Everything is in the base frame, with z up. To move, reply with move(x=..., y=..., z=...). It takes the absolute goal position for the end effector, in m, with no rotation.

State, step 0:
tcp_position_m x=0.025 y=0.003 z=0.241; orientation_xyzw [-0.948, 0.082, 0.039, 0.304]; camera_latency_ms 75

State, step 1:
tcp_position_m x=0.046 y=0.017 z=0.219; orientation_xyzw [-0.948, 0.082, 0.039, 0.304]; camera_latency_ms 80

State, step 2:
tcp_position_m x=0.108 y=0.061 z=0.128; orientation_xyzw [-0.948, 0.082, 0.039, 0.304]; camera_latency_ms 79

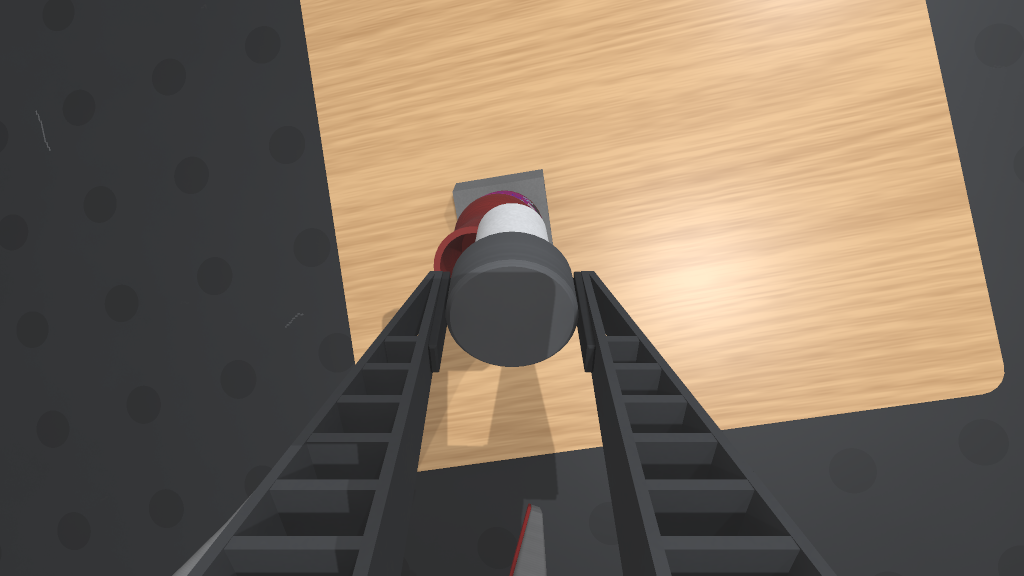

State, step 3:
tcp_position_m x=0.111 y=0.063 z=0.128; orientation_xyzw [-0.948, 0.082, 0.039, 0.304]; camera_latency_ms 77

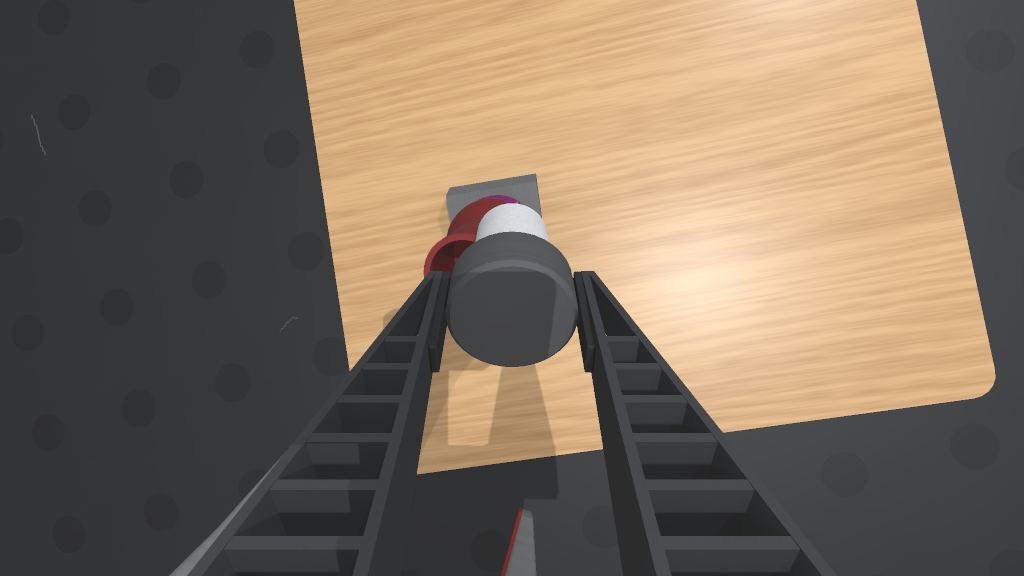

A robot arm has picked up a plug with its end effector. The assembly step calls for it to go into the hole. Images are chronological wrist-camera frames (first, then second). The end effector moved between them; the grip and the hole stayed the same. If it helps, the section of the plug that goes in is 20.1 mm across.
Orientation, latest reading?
[-0.948, 0.082, 0.039, 0.304]

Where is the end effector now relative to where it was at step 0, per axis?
x=0.086 y=0.060 z=-0.113
